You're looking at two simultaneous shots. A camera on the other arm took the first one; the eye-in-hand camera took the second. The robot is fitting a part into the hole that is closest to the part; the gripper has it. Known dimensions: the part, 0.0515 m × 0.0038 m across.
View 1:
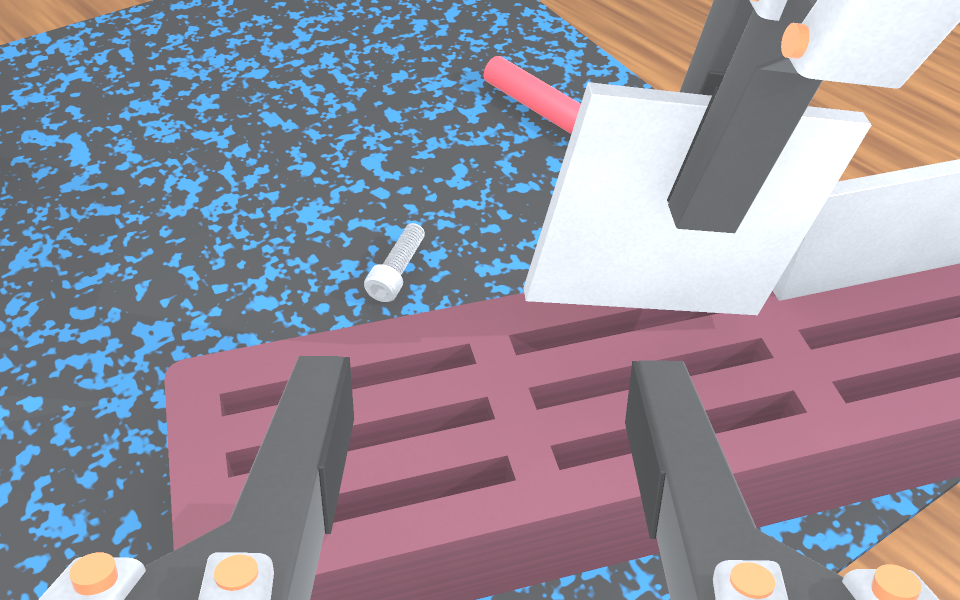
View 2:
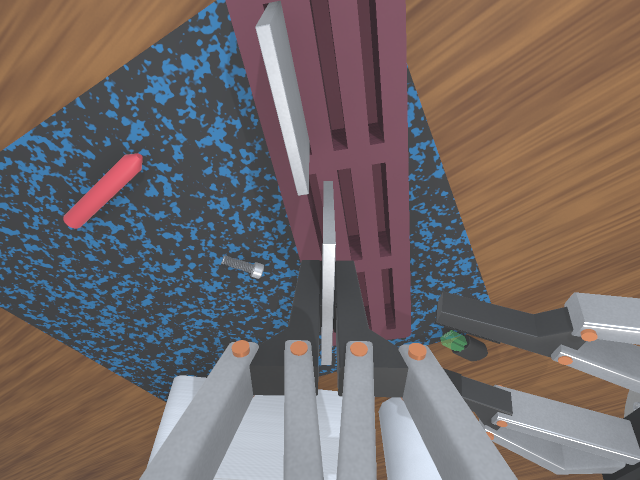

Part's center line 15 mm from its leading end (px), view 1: [665, 251]
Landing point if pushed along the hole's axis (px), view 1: [635, 331]
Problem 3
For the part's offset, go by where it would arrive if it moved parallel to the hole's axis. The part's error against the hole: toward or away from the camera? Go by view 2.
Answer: Toward
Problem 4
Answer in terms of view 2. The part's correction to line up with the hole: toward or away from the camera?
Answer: Away
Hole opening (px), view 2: [320, 223]
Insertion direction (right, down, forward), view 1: [-0.01, 0.65, 0.76]
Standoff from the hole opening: 9.7 mm
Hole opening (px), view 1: [627, 321]
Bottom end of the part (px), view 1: [642, 302]
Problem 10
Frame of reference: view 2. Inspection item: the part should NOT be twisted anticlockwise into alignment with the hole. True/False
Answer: False
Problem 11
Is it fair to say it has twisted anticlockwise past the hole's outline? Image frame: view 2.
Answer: No
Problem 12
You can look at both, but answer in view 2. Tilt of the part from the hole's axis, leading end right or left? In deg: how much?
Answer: 1 degree right
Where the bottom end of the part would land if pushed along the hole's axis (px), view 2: [326, 221]
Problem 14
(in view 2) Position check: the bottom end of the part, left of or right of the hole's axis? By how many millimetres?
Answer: 3.0 mm right
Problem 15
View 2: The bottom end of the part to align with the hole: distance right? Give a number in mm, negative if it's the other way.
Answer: -3.0
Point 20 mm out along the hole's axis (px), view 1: [641, 258]
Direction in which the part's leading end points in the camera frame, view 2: [0.01, -0.51, 0.86]
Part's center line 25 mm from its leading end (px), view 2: [327, 267]
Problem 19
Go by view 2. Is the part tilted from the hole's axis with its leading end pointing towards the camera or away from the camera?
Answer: Away
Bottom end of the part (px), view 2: [327, 235]
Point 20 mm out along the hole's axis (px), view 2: [320, 252]
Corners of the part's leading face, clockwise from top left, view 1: [523, 288], [751, 303], [757, 315], [525, 301]
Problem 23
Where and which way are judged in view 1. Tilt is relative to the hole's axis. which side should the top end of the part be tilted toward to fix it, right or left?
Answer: left
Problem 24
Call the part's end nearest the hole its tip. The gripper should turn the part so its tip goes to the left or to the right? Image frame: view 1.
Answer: So the tip goes to the right.
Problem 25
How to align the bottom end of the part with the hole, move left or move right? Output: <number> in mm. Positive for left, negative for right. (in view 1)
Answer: 2.2
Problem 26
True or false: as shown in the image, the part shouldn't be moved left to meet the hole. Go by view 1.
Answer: False
